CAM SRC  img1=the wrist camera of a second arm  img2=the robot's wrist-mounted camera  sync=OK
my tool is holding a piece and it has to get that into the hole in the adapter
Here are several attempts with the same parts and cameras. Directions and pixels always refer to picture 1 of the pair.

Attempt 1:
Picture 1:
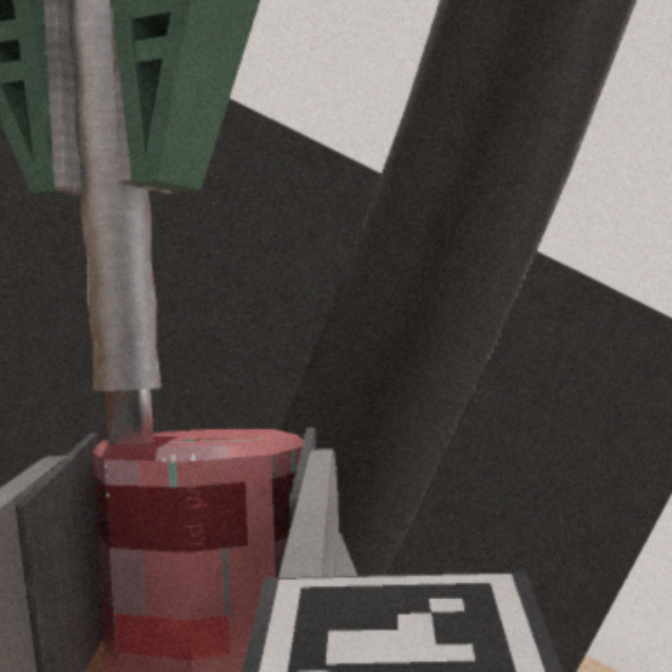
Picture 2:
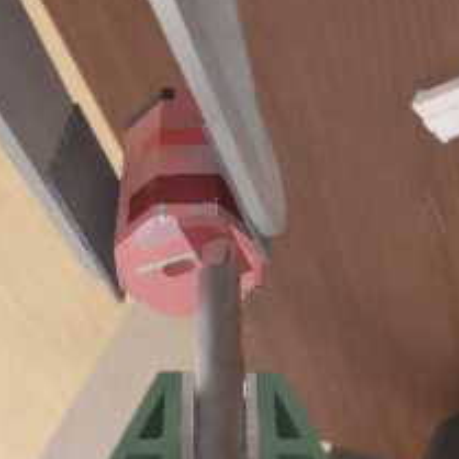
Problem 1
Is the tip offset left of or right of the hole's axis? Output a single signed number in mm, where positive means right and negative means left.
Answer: -8.0
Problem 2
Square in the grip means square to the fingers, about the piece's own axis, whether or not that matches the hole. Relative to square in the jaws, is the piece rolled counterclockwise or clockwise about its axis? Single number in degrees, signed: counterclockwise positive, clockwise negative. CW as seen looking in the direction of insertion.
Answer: 23.8
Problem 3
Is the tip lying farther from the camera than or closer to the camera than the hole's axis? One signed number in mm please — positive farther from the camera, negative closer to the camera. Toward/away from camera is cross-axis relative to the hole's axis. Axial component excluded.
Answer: -0.7
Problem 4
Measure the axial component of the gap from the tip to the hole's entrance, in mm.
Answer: 0.2 mm

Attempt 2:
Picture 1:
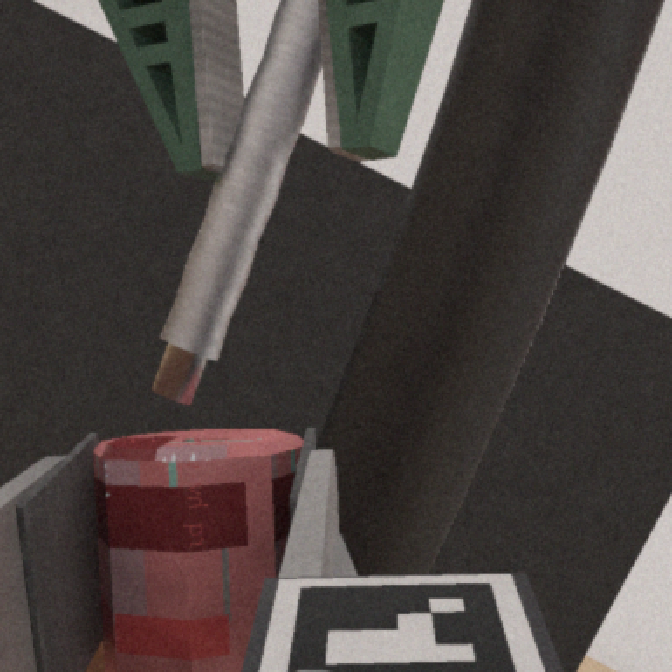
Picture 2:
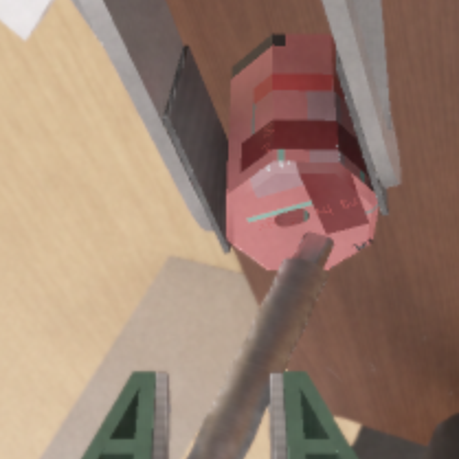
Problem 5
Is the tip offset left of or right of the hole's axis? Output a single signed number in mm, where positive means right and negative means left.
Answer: -3.5
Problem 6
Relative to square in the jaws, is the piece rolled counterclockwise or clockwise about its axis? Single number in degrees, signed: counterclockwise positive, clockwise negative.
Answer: 7.6
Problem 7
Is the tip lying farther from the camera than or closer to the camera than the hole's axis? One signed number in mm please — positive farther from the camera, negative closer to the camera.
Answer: 1.7
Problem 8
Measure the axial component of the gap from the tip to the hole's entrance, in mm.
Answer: 4.8 mm

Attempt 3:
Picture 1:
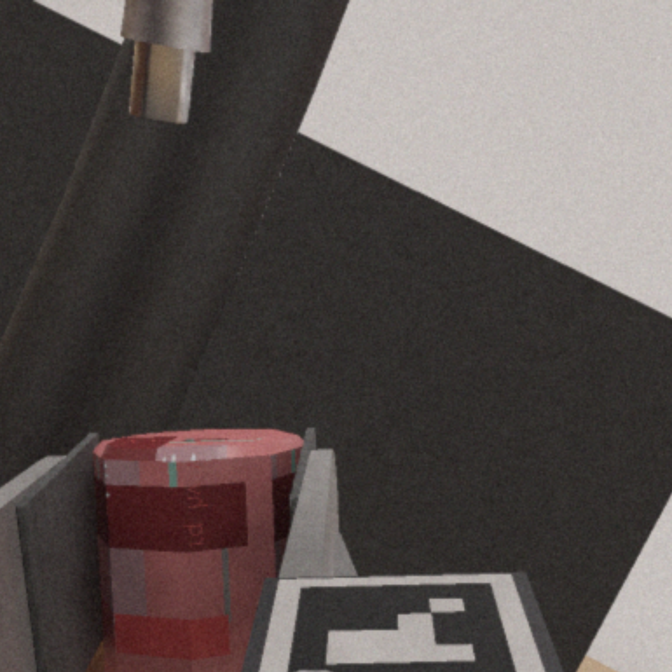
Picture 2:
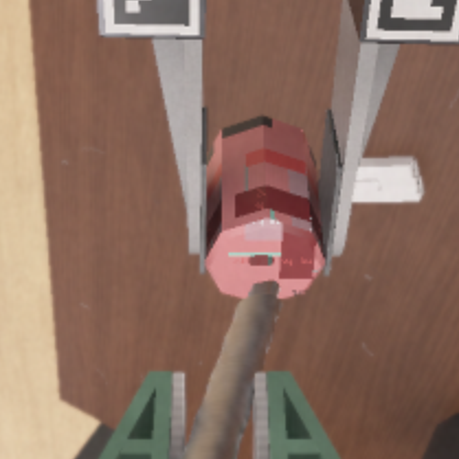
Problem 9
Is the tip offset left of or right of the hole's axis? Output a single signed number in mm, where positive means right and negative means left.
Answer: -3.0
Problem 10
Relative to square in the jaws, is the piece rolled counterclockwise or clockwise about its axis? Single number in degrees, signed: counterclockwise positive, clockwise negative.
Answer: 19.1
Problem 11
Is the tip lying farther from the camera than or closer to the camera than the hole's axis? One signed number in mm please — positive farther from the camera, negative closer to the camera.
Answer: -24.3
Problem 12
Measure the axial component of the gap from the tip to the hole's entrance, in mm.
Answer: 29.7 mm

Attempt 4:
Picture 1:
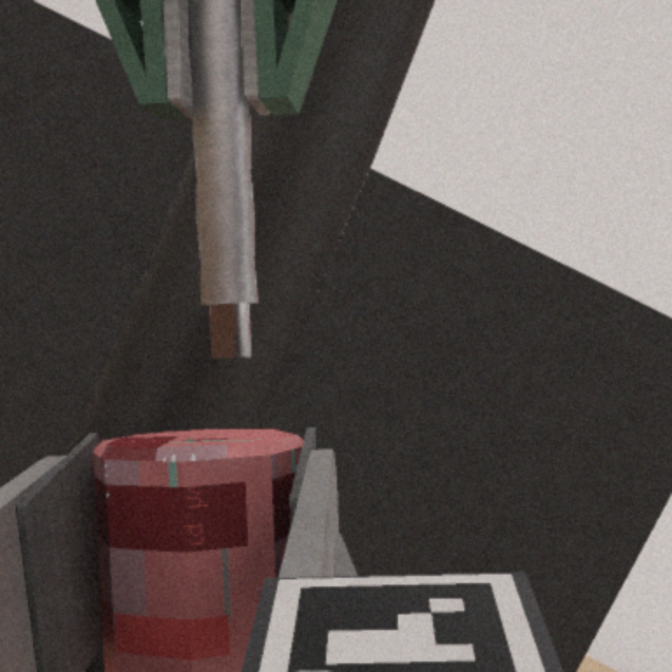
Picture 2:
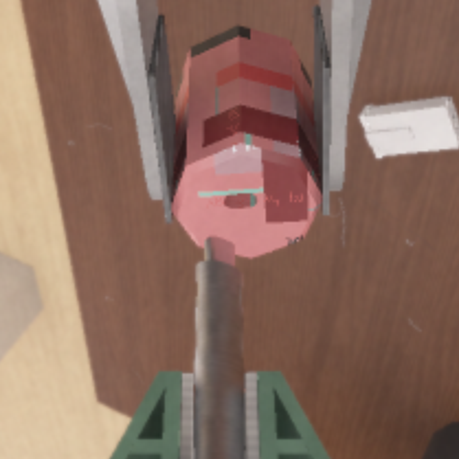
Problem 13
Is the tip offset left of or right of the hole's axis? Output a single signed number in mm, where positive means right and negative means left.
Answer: 3.3
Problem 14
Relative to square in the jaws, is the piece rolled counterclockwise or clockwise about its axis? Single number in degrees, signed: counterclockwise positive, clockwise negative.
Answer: -25.5
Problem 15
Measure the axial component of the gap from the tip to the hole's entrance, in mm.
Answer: 9.1 mm

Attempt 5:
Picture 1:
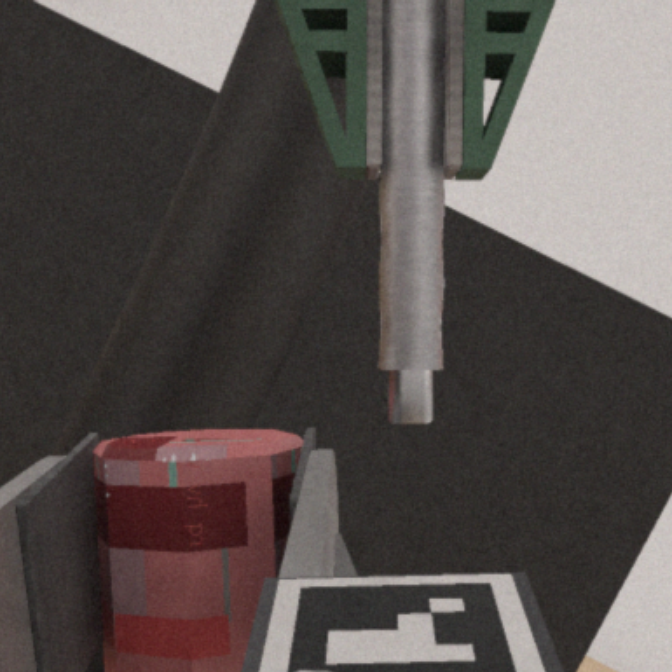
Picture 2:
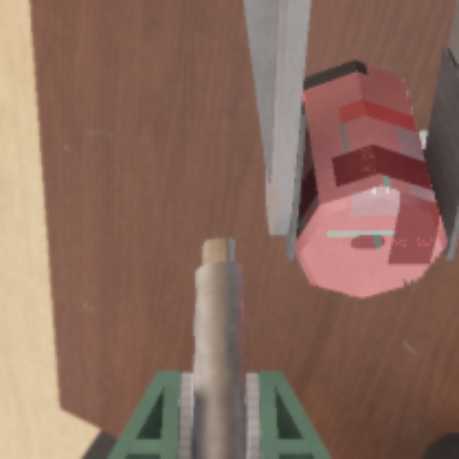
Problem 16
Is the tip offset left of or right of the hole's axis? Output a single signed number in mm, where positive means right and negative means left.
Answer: 22.8
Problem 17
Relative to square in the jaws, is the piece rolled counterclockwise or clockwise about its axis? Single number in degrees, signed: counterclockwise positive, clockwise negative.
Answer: 11.6
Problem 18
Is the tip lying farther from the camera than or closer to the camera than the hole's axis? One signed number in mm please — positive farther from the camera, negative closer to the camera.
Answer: -2.9
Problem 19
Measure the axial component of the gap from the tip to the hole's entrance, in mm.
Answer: 1.4 mm
